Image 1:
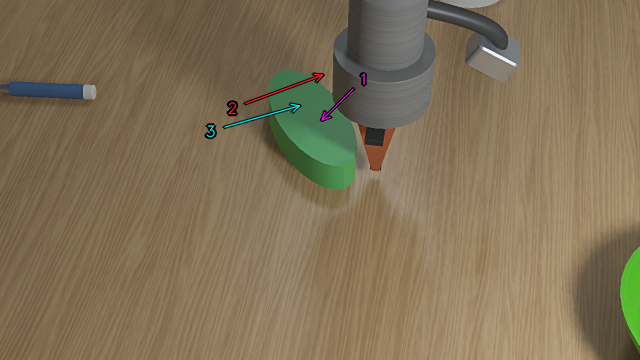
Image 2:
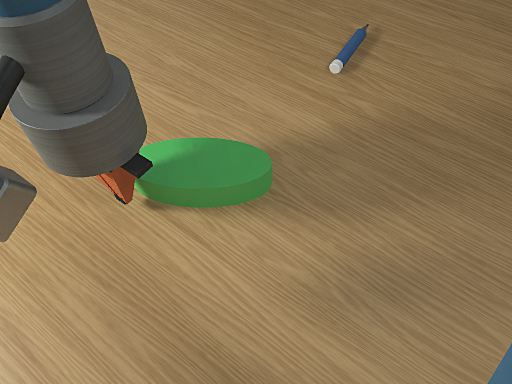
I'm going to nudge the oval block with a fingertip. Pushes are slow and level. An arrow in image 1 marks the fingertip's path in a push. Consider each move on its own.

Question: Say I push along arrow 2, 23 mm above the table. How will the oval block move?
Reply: It slides, and turns clockwise by about 40° (seen from above).

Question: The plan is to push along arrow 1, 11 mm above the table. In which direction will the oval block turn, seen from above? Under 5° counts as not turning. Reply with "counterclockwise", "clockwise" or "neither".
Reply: neither
